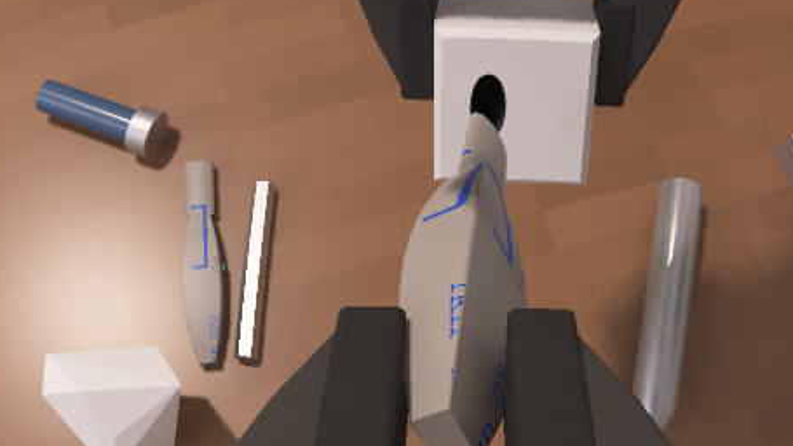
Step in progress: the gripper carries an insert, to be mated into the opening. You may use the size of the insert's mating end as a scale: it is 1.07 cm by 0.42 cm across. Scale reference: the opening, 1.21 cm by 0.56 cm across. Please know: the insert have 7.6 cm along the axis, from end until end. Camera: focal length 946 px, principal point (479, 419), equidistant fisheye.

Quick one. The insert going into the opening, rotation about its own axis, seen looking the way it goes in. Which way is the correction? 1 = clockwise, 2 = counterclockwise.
1
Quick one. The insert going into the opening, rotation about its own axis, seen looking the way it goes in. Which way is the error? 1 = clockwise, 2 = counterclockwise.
2
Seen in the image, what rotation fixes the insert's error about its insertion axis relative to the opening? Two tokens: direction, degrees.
clockwise 27
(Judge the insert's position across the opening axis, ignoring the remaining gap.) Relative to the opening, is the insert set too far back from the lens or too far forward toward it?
Too far forward toward the lens, 2.9 mm.
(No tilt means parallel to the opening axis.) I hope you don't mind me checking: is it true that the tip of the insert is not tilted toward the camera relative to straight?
Yes
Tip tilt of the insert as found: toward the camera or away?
As found, the tip is tilted 8° away from the camera.
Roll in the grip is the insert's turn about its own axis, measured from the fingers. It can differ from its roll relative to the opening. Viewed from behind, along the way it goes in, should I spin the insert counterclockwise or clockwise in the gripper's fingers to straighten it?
clockwise
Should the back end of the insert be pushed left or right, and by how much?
Right, 2°
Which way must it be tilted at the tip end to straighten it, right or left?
left
